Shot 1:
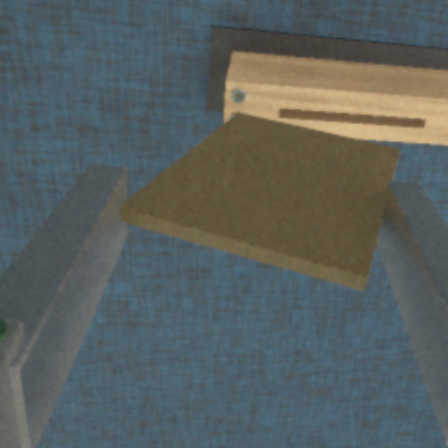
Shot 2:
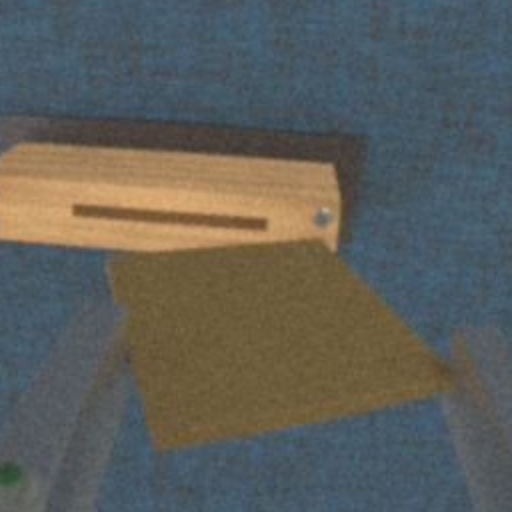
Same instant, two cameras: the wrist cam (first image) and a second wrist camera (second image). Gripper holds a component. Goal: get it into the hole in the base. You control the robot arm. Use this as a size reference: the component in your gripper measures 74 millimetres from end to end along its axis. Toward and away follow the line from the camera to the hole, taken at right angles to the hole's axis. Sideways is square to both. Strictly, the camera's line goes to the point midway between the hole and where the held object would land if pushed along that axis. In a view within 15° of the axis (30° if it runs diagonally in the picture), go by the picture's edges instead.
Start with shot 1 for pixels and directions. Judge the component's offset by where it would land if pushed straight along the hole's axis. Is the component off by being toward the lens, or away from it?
Toward the lens, 8.8 mm.

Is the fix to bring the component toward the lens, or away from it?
Away from the lens, 8.8 mm.

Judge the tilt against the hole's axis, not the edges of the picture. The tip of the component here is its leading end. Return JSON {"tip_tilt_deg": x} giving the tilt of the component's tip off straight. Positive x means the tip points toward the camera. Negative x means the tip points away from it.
{"tip_tilt_deg": -10}

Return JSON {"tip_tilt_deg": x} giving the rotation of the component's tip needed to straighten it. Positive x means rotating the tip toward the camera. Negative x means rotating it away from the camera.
{"tip_tilt_deg": 10}

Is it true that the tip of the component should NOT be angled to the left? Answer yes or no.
no

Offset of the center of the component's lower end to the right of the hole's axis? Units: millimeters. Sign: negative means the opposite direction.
-16.7

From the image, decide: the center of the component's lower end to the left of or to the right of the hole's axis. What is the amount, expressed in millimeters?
16.7 mm left

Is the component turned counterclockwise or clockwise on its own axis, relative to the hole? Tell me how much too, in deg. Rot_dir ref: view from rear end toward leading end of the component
0°

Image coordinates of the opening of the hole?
(353, 118)

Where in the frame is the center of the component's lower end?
(316, 134)

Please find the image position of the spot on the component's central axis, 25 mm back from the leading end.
(296, 161)

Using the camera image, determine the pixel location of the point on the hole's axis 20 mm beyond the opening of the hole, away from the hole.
(362, 139)

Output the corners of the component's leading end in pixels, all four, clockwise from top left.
(238, 112), (400, 148), (398, 158), (238, 121)

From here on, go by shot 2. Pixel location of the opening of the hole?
(167, 217)

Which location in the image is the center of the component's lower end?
(217, 252)

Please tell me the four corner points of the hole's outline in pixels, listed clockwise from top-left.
(71, 203), (267, 218), (267, 231), (72, 216)

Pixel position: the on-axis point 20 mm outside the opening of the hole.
(154, 241)

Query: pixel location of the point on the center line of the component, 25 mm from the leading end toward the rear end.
(242, 293)

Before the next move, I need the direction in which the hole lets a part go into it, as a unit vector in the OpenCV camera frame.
[-0.12, -0.36, 0.93]

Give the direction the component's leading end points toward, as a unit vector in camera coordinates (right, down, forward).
[-0.46, -0.38, 0.80]

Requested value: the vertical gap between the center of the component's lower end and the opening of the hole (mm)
21.3

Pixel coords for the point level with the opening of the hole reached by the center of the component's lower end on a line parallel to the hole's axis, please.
(224, 225)

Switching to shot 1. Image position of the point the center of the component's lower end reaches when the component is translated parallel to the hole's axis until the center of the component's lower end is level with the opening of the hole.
(311, 112)

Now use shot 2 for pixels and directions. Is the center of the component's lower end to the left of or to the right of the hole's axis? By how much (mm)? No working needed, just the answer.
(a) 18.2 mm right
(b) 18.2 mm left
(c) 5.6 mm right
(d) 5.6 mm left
a

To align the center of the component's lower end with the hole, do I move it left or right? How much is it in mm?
18.2 mm left
